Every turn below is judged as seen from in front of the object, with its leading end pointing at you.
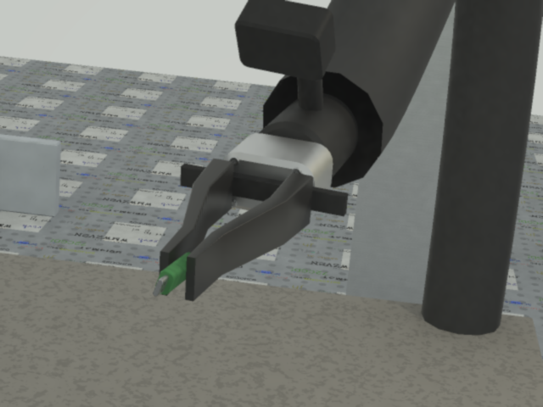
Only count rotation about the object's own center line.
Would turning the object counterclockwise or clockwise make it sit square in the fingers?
Counterclockwise
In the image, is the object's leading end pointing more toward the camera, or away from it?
Toward
